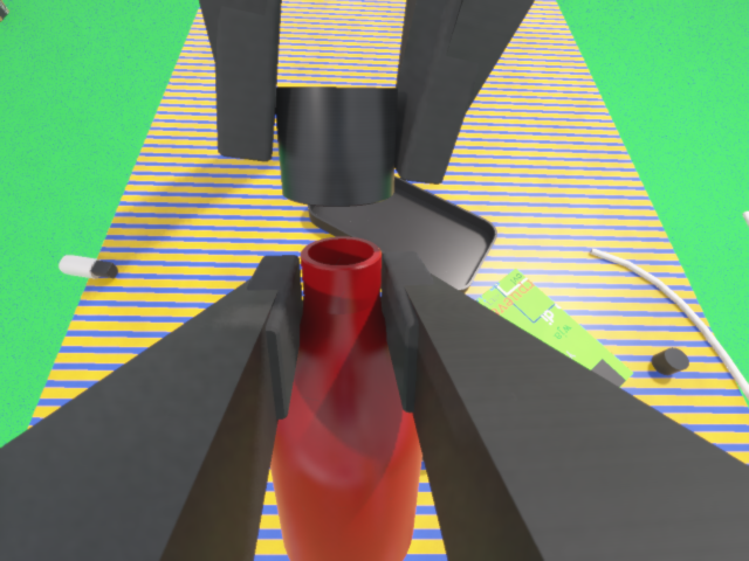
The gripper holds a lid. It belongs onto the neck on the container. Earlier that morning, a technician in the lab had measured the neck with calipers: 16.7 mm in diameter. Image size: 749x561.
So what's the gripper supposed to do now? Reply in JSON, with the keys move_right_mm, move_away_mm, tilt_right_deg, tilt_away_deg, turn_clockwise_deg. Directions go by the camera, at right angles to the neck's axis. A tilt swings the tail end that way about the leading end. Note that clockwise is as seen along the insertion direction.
{"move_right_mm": 0.2, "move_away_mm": -5.1, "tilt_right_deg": 0, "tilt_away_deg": -2, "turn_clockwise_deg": 0}
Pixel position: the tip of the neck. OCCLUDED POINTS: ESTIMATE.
(340, 251)
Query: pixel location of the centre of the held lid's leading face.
(338, 192)
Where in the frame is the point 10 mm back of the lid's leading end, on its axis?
(337, 140)
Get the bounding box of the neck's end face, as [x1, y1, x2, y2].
[300, 236, 381, 269]
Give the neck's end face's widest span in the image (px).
81
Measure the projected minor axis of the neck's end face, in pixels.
33
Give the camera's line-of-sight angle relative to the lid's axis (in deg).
76.9
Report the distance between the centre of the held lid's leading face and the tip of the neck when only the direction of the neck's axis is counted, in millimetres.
11
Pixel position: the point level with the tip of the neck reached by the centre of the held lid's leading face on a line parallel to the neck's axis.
(339, 241)
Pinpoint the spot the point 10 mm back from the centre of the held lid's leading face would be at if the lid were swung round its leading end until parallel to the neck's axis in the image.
(336, 141)
